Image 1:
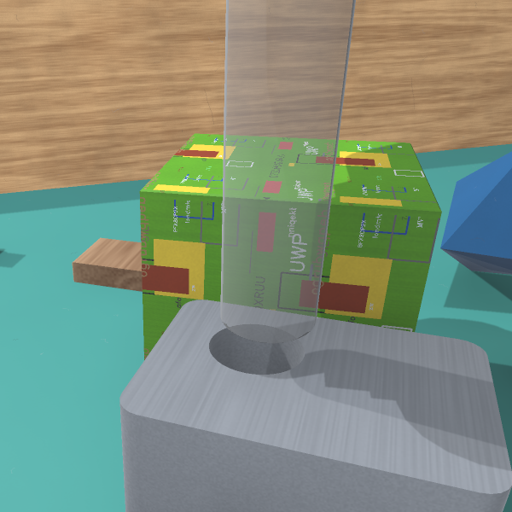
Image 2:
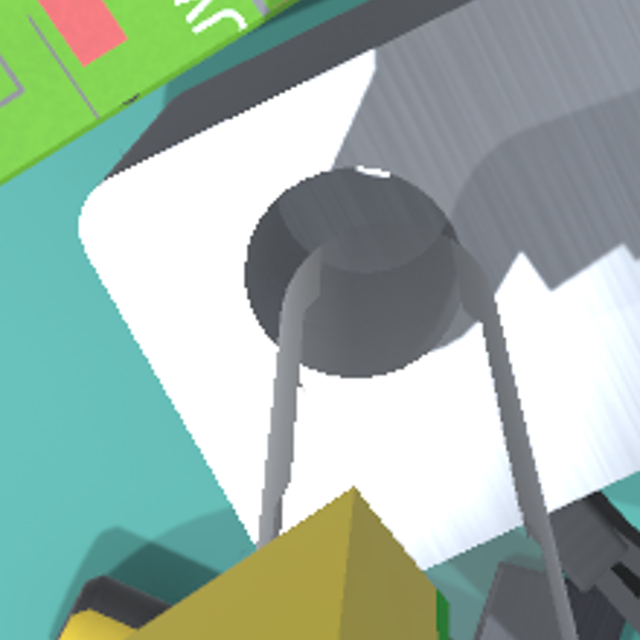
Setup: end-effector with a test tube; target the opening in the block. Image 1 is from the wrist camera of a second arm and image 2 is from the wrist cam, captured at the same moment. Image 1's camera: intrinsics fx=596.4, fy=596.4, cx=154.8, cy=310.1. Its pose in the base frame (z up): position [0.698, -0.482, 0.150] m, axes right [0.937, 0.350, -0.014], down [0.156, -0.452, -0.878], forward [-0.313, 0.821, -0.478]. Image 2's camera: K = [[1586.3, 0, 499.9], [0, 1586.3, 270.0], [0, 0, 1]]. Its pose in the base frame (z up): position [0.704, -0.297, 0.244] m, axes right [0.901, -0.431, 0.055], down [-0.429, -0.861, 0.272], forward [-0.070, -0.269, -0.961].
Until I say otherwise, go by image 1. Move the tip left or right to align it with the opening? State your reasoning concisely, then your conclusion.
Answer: Tip at (267, 318), opening at (256, 347)
Gap along the axis ≈ 11.9 mm
Pushed straight in, it lands at (264, 356)
Its miss has a component of 8.5 px right
Scale that way ≈ 3.72 px/mm
Offset = 8.5 / 3.72 = 2.3 mm
So: left
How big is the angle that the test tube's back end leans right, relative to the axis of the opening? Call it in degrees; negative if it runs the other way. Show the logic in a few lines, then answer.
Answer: Tip at (267, 318)
50 mm back along its center line: (281, 125)
If it were straight, that would be at (284, 120)
The difference has a component of 3.4 px left
At about 4.68 px/mm, that's 3.4 / 4.68 = 0.7 mm
Its back end leans asin(0.7 / 50) = 1° that way, so its tip points right
So: -1
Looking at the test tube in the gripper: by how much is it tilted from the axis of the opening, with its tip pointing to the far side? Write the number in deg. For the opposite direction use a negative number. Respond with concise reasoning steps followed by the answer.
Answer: Tip at (267, 318)
50 mm back along its center line: (281, 125)
If it were straight, that would be at (284, 120)
The difference has a component of 3.8 px to the near side
At about 0.92 px/mm, that's 3.8 / 0.92 = 4.1 mm
Its back end leans asin(4.1 / 50) = 5° that way, so its tip points to the far side
So: +5
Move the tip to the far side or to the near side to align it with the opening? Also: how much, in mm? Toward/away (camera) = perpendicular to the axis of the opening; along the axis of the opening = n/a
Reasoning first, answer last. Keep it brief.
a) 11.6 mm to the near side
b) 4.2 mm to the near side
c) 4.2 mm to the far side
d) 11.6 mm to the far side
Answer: Image 1: tip at (267, 318), opening at (256, 347)
Image 2: tip at (390, 322), opening at (354, 275)
Let g be the gap along the axis, d the offset away from image 1's camera, and s the offset to the right in image 1
s ≈ 2.3 mm
In image 1 it looks 7.9 mm out along the axis: 0.85 g + 0.53 d = 7.9
In image 2 it looks 4.8 mm out along the axis: 0.28 g - 0.7 d - 0.65 s = 4.8
Solving: g = 11.9 mm, d = -4.2 mm
So: c
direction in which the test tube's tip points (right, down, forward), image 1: [0.04, 0.84, 0.54]
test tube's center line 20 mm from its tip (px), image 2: (394, 396)
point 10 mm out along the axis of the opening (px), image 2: (351, 299)
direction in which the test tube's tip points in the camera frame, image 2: [-0.09, -0.34, 0.93]
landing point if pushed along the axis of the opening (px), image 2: (391, 292)
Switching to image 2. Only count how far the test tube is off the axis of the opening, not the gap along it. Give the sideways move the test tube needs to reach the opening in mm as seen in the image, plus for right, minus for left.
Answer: -4.5 mm
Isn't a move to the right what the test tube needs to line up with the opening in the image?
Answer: No
